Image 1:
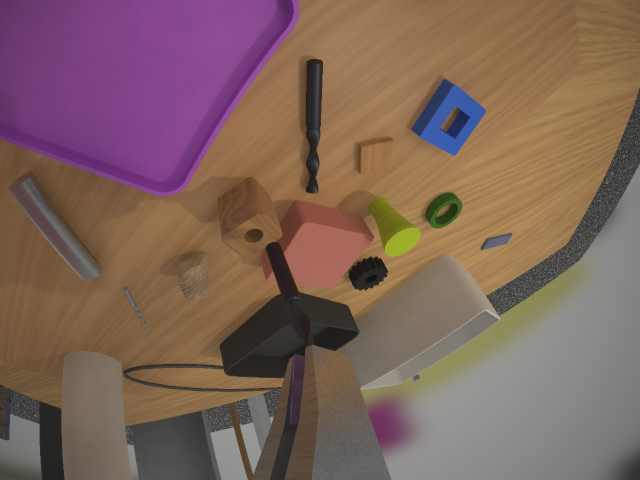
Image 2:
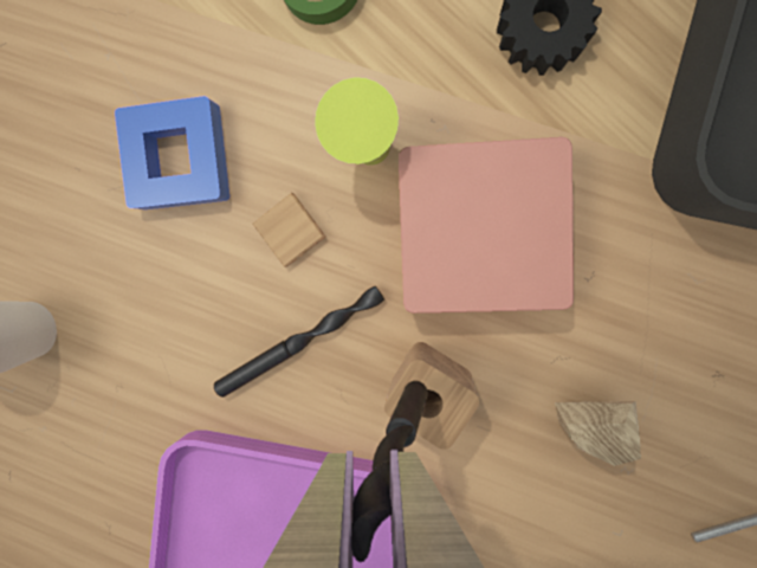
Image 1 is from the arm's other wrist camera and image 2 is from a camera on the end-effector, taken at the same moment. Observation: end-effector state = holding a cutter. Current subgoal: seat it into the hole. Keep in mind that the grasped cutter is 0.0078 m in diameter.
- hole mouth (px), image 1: [253, 236]
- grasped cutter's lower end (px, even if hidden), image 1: [272, 246]
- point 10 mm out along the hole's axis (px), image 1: [257, 249]
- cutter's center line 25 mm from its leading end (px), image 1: [286, 283]
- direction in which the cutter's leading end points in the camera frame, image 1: [-0.35, -0.65, 0.68]
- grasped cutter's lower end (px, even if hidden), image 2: [416, 391]
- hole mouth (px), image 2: [428, 403]
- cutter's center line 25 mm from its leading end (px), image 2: [406, 418]
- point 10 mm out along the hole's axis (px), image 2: [428, 413]
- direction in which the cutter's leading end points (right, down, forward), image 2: [0.19, -0.08, 0.98]
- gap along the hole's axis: 9.7 mm
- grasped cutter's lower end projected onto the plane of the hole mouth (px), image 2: [417, 383]
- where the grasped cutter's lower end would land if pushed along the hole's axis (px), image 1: [268, 233]
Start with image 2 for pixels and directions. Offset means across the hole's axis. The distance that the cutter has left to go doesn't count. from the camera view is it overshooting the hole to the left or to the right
to the left
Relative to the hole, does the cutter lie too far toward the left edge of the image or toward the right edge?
It lies too far toward the left edge.
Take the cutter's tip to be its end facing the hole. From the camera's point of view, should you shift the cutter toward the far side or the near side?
The far side
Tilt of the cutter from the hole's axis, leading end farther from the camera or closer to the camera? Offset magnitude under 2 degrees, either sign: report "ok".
ok
